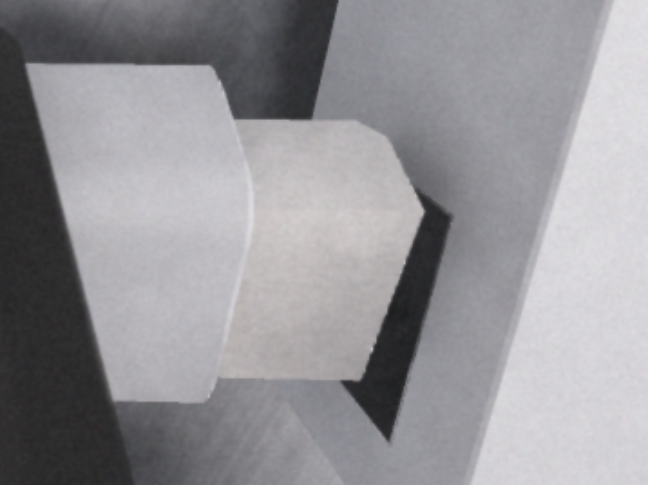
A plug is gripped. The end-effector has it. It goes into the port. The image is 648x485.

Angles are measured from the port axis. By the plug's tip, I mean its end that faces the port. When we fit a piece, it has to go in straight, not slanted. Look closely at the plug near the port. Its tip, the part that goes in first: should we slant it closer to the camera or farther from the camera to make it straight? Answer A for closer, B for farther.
B
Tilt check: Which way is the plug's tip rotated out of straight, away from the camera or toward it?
The tip is rotated 8.9° toward the camera.
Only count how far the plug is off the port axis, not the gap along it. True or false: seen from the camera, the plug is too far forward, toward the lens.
True
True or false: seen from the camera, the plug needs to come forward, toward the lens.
False
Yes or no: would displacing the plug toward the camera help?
No
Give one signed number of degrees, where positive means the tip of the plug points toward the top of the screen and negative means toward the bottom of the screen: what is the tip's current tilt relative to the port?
3.2
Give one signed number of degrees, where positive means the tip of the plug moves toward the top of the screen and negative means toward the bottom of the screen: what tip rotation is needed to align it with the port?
-3.2
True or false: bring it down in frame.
True
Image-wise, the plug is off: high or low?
High
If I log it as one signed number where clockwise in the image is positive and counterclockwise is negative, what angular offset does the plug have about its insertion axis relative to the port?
20.5°
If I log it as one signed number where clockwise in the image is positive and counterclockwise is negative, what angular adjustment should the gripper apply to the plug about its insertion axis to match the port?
-20.5°
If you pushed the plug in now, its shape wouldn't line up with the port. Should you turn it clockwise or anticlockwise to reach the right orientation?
Turn it anticlockwise.
